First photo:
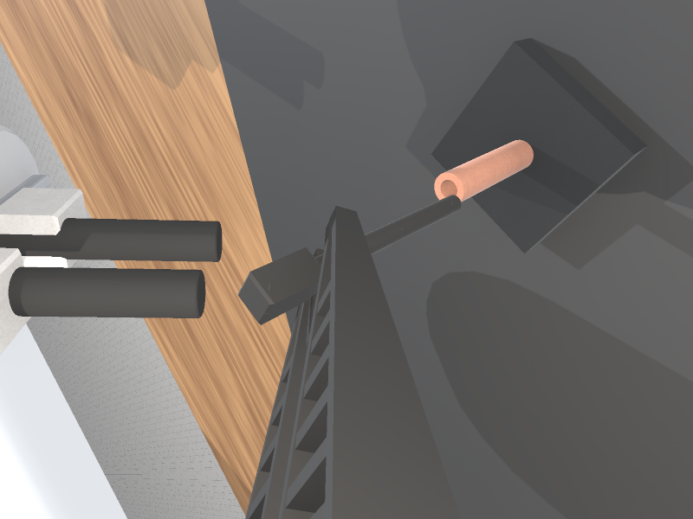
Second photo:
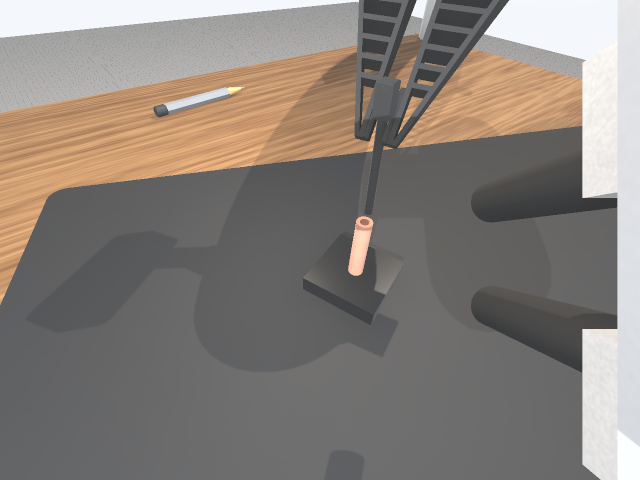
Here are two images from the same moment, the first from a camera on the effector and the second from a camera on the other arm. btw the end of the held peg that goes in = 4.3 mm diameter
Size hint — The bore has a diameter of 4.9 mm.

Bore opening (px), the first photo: (448, 189)
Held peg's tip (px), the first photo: (453, 203)
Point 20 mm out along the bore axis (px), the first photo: (399, 213)
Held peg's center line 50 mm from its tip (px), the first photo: (305, 274)
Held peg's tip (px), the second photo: (368, 212)
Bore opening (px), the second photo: (364, 222)
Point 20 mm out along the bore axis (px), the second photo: (371, 189)
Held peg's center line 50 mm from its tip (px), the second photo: (383, 113)
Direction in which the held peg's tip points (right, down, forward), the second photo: [-0.01, 0.71, 0.70]
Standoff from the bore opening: 3.2 mm
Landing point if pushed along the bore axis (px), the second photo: (367, 217)
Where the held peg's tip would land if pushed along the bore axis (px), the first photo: (460, 199)
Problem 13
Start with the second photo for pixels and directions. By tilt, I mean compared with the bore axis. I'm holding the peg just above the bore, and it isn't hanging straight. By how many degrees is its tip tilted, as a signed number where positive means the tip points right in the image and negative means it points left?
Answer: 1.9°
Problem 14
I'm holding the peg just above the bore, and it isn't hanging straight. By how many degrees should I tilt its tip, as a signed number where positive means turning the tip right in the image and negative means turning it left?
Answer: -1.9°
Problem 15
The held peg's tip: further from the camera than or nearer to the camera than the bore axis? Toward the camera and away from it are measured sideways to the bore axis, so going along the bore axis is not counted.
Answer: Further
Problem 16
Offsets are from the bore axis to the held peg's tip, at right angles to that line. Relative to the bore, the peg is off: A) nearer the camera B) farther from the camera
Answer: B
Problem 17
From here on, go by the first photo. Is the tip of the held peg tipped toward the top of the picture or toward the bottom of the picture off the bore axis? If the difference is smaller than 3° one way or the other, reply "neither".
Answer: neither
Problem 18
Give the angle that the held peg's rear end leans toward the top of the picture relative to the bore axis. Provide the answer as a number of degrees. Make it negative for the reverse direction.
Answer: +1.2
